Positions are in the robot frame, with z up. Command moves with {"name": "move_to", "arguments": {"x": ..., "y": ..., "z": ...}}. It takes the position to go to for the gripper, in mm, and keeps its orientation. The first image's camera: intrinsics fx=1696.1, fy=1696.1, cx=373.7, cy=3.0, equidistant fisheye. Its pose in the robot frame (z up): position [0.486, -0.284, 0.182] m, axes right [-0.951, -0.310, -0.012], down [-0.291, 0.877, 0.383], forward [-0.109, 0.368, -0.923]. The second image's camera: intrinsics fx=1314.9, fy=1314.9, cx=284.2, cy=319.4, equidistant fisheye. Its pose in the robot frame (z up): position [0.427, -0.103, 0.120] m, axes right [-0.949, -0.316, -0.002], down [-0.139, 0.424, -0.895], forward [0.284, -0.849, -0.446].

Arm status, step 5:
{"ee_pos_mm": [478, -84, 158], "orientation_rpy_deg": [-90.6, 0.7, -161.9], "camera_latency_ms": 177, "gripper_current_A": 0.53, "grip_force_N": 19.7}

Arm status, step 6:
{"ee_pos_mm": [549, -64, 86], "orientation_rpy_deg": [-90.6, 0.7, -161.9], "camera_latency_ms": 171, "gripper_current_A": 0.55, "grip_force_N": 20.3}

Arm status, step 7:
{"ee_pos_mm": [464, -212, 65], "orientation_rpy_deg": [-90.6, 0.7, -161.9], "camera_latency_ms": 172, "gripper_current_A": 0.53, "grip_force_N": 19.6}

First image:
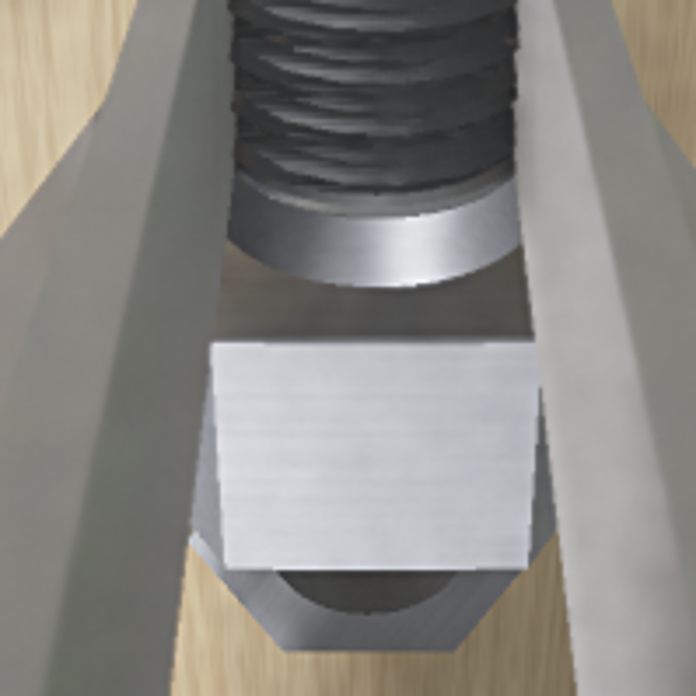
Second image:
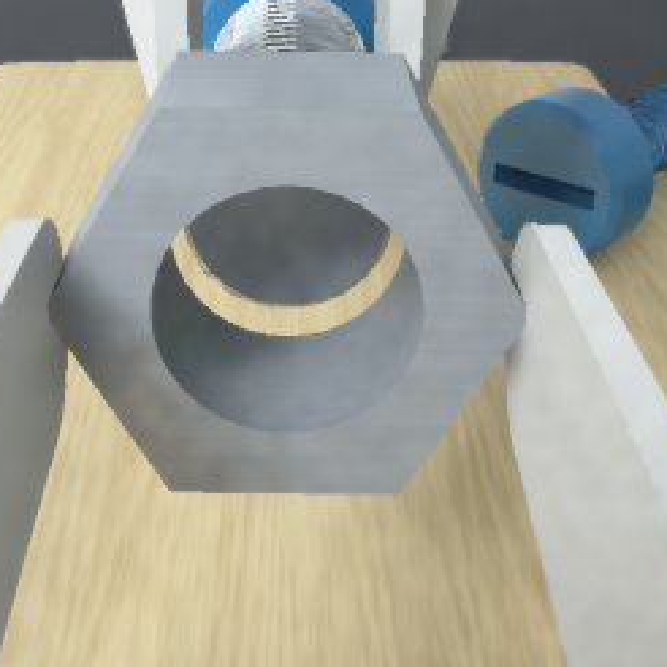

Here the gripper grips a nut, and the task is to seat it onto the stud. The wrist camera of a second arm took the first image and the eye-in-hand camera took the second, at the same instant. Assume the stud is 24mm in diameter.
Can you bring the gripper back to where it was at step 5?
{"name": "move_to", "arguments": {"x": 478, "y": -84, "z": 158}}
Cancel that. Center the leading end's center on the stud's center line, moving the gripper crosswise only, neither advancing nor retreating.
{"name": "move_to", "arguments": {"x": 464, "y": -212, "z": 65}}
